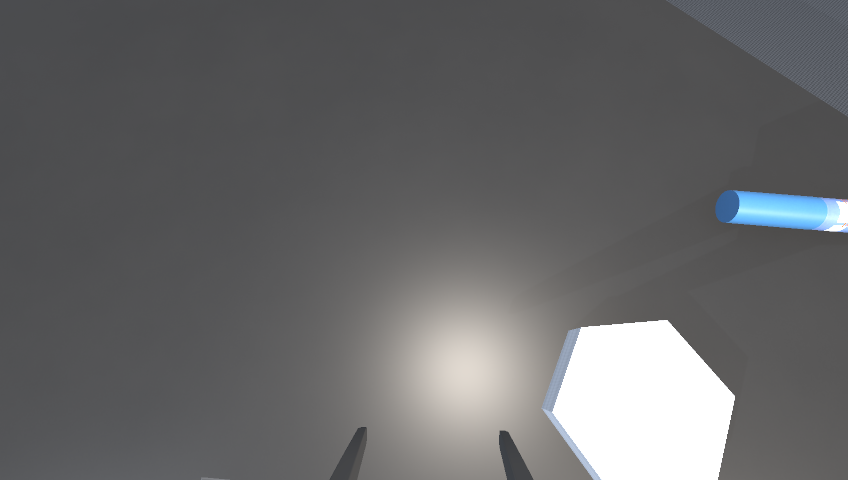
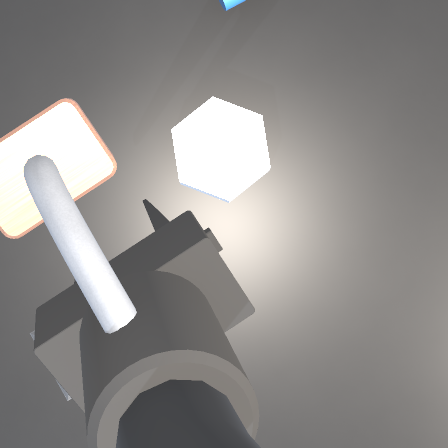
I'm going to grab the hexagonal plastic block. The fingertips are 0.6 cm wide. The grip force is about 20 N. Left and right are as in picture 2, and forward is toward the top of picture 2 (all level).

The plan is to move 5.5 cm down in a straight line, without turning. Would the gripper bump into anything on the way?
Yes
